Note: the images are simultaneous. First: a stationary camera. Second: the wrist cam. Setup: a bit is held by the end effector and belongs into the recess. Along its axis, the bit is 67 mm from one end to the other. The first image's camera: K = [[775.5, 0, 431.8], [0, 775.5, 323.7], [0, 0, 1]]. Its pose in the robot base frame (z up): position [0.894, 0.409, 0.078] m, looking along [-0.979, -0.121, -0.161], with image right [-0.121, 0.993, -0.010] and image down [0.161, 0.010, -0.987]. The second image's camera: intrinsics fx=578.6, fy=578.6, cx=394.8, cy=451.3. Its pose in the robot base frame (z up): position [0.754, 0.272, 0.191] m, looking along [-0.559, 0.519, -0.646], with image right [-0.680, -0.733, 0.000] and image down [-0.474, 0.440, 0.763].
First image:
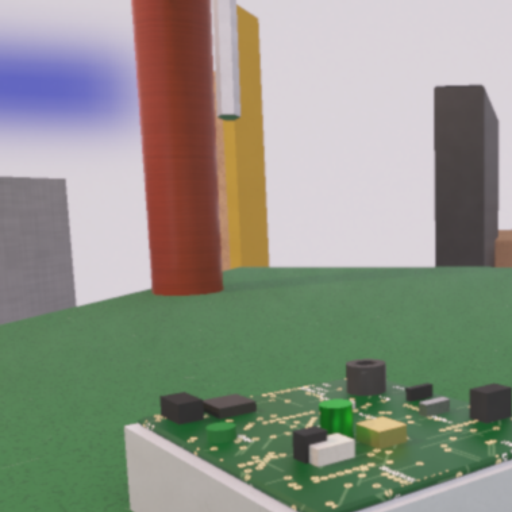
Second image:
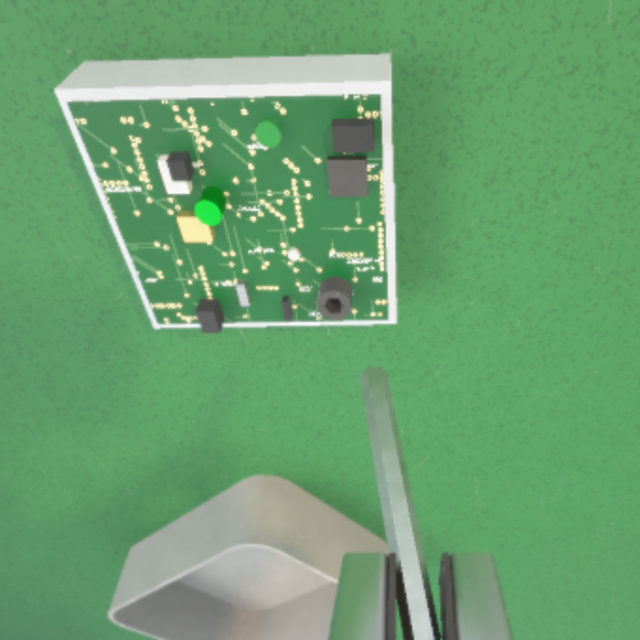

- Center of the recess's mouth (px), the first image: [365, 362]
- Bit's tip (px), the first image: [228, 118]
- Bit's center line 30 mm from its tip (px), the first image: [224, 3]
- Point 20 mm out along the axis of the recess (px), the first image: [364, 292]
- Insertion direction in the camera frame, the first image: [0.01, 0.99, 0.16]
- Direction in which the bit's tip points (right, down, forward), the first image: [0.04, 1.00, -0.02]
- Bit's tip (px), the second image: [373, 374]
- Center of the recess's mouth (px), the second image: [334, 305]
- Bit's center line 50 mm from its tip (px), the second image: [414, 599]
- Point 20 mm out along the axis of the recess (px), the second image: [329, 345]
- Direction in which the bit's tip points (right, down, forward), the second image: [-0.16, -0.81, 0.57]
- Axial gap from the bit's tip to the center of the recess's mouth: 66.7 mm
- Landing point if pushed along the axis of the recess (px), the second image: [378, 216]
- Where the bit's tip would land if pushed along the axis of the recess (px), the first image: [241, 370]
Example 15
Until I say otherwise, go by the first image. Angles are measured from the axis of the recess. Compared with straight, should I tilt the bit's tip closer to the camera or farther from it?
Farther from the camera.
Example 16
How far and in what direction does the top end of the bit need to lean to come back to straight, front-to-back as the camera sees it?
10° toward the camera
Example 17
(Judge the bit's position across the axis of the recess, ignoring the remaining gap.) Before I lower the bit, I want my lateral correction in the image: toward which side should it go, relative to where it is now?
The right.
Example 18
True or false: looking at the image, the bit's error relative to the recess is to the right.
False
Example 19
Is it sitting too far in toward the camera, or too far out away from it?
Too far in toward the camera
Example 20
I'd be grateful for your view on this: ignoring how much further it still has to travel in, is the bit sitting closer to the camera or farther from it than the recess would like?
closer
